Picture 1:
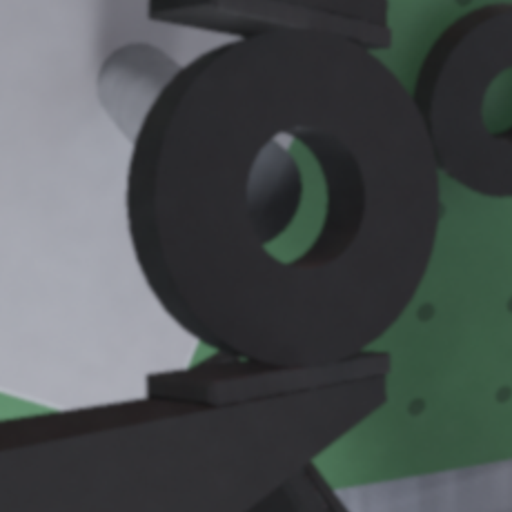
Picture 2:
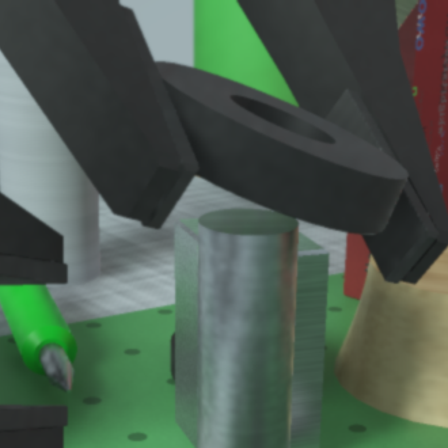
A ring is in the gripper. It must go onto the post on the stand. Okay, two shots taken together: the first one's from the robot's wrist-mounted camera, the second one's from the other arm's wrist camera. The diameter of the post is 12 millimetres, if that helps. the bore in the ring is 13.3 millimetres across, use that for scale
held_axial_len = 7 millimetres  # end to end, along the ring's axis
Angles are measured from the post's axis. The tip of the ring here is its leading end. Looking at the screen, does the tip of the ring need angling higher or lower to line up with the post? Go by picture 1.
Higher

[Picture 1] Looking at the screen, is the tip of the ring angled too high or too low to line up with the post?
Too low

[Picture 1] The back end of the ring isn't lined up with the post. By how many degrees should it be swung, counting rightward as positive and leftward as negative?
-13.7°

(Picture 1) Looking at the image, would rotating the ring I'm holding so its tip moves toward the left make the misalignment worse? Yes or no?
Yes

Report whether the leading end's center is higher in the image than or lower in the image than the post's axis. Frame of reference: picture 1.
higher

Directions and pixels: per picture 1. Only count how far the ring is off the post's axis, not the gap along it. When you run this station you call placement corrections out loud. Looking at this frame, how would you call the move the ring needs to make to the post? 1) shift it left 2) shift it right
1

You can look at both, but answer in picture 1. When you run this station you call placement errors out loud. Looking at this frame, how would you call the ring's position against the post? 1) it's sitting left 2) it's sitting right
2

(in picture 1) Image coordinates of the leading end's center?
(271, 198)

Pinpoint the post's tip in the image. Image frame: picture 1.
(249, 194)

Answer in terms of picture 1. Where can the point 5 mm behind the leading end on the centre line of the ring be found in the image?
(296, 197)

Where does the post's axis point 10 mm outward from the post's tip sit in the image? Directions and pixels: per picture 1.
(281, 225)

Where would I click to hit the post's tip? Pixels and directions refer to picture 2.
(248, 221)

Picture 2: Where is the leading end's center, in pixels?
(260, 174)

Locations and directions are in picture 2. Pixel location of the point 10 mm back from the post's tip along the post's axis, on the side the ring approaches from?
(250, 137)

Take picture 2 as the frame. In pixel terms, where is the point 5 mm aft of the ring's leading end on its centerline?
(276, 135)

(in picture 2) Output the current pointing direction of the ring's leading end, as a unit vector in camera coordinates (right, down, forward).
[-0.40, 0.86, 0.31]

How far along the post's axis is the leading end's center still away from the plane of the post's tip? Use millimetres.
5.6 mm

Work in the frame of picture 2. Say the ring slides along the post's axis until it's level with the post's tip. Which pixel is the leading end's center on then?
(259, 221)

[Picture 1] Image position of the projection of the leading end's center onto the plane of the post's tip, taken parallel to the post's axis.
(253, 182)
